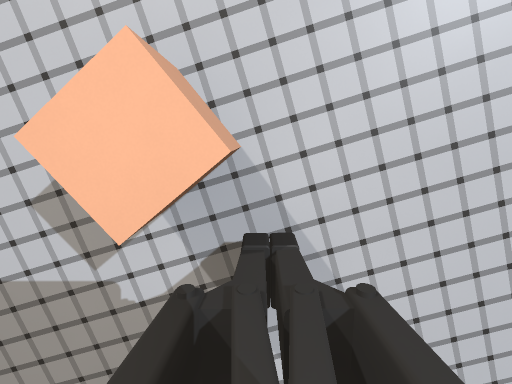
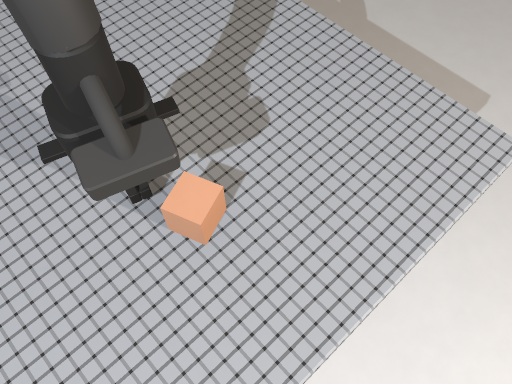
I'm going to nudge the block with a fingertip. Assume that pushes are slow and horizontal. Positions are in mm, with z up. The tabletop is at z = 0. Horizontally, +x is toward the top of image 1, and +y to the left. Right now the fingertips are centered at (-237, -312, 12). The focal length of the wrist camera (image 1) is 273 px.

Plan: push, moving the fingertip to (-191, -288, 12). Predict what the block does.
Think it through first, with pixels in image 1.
The push goes from (269, 261) to (208, 151).
In image 1, it goes mostly up.
The center of mass is at (152, 142). Projected to the push's height, it's at (161, 142).
The push's line passes right of the center of mass.
Pushing up, right of the center of mass, turns it counterclockwise.
Answer: It slides, and turns counterclockwise by about 15° (seen from above).

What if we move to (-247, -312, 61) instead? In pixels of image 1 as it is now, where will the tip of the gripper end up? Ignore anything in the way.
(275, 383)

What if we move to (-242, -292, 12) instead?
(220, 272)
